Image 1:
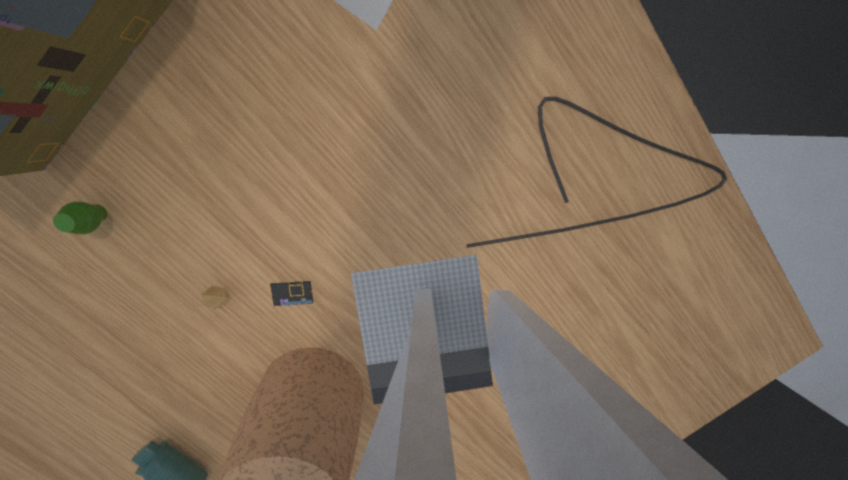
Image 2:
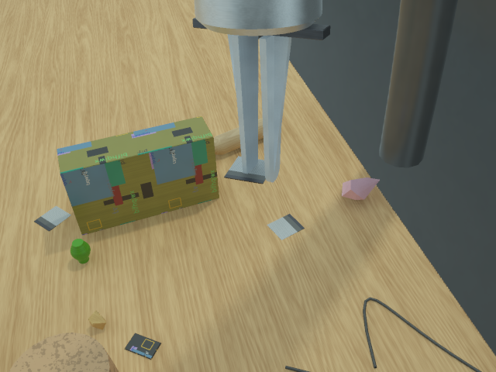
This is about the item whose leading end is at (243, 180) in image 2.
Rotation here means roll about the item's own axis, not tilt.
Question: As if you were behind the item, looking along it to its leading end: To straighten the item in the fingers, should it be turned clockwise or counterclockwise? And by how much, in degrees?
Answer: clockwise, 2 degrees

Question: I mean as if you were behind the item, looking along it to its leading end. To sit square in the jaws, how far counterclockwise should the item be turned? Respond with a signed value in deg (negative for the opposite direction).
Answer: -2
